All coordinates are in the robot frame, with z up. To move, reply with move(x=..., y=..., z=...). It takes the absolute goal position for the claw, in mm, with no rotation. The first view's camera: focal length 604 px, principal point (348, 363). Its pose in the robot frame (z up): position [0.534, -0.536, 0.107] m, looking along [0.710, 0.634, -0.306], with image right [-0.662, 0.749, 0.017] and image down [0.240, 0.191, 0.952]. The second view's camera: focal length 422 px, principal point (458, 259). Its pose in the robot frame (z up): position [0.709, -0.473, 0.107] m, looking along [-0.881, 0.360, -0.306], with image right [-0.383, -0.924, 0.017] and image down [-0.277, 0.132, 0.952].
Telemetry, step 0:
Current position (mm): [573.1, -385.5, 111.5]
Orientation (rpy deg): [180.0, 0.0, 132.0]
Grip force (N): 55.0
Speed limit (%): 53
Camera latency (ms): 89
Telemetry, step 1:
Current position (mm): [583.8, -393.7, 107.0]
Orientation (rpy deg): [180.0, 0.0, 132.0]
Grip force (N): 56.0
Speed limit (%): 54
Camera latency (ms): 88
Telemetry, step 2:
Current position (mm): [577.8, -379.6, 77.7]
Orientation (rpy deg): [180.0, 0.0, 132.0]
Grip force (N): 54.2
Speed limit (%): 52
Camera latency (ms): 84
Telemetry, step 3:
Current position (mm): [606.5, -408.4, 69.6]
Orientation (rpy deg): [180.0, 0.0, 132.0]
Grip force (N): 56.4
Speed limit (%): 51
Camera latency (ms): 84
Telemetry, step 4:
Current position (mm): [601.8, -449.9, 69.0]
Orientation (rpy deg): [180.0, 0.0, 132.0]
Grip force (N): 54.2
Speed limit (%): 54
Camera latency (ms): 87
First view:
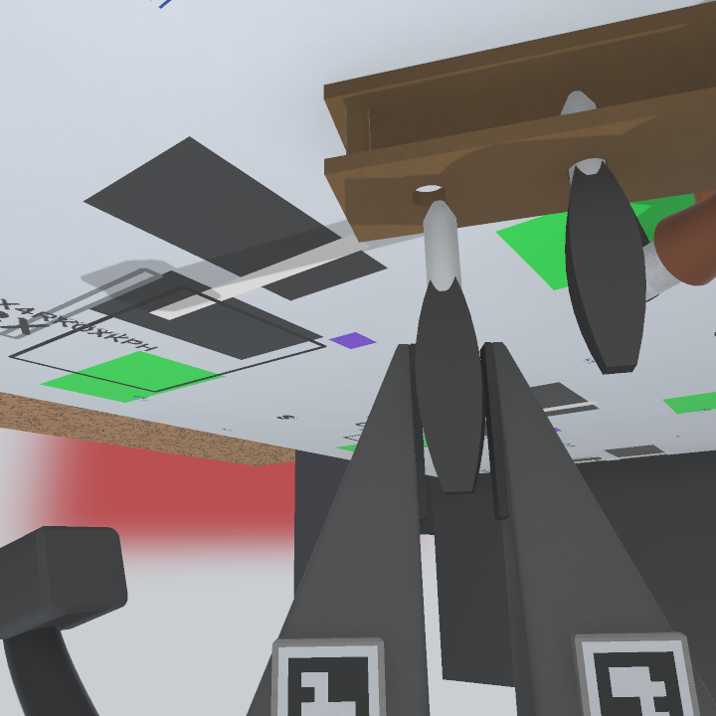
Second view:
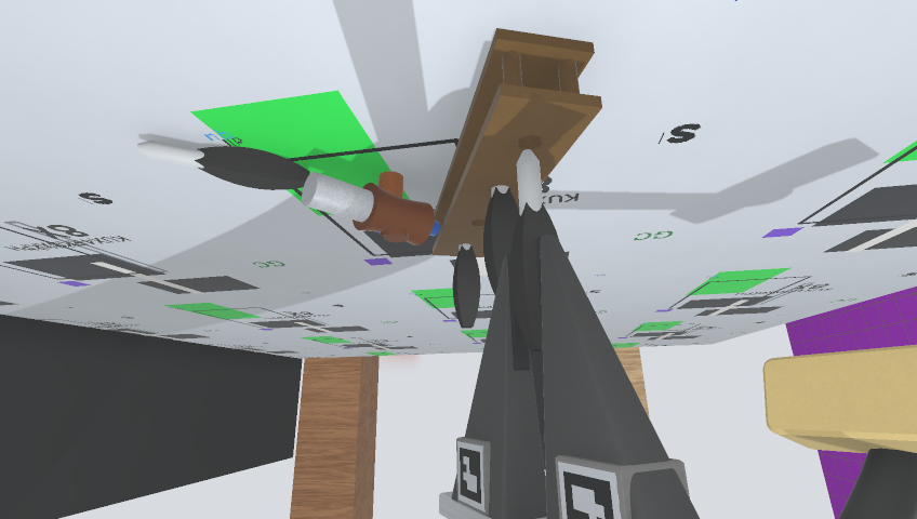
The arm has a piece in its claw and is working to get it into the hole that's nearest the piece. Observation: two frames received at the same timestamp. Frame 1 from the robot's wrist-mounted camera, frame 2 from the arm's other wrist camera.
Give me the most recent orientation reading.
[180.0, 0.0, 132.0]
